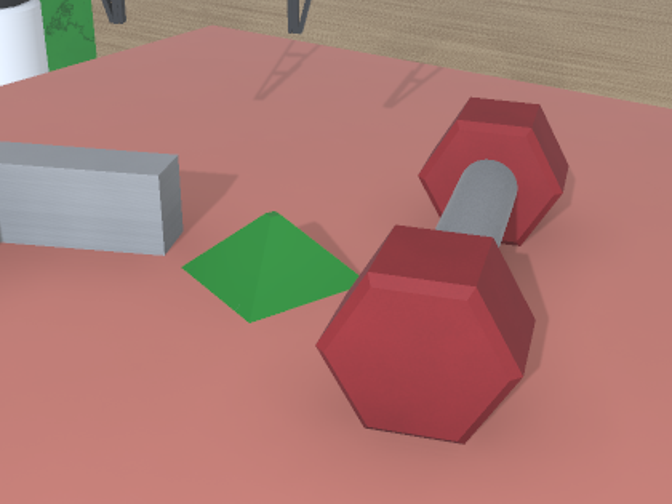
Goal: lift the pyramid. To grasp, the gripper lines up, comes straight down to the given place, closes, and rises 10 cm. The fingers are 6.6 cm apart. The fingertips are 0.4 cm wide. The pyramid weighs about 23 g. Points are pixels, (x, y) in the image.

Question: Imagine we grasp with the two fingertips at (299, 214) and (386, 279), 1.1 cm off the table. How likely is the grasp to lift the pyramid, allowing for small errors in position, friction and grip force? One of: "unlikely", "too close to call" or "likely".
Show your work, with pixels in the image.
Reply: Way in: clear.
Between the pads: nothing. They close 0.5 cm to the side of it.
Answer: unlikely
